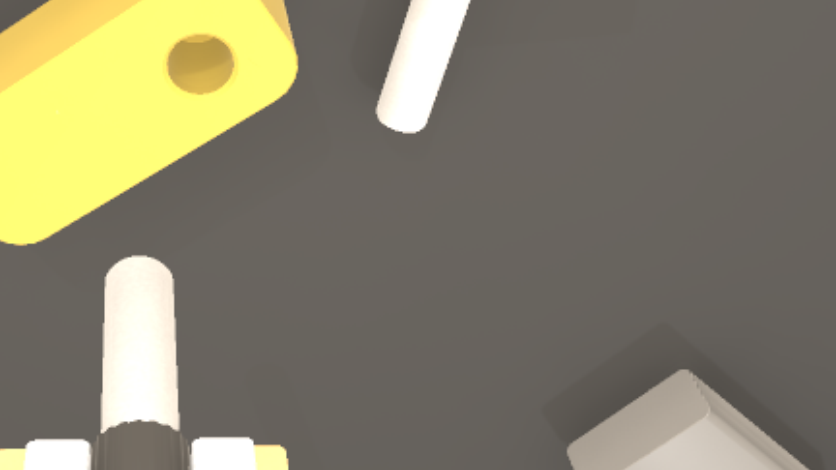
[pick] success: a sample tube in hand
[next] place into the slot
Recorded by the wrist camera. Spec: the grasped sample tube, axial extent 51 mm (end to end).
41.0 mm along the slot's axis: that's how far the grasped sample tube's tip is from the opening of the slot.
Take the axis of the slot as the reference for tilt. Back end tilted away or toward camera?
away
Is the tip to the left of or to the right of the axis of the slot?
Left
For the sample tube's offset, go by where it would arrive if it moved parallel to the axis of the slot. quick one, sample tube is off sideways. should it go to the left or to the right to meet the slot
to the right
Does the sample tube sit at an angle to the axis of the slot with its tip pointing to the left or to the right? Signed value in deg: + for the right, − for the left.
0
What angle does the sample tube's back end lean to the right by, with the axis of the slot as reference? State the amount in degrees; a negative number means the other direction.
0
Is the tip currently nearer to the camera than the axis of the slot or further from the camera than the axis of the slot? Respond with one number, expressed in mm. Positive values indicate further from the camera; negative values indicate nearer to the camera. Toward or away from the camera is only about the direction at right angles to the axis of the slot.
18.0
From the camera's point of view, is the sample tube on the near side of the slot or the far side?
The far side.
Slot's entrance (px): x=200, y=67
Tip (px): x=139, y=278
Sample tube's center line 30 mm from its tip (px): x=140, y=413
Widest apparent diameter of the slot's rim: 67 px
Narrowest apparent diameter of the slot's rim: 59 px
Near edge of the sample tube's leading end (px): x=137, y=256
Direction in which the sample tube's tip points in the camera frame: [-0.07, -0.64, 0.76]
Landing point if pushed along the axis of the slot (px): x=139, y=149
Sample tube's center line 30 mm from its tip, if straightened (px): x=139, y=405
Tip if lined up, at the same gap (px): x=211, y=188
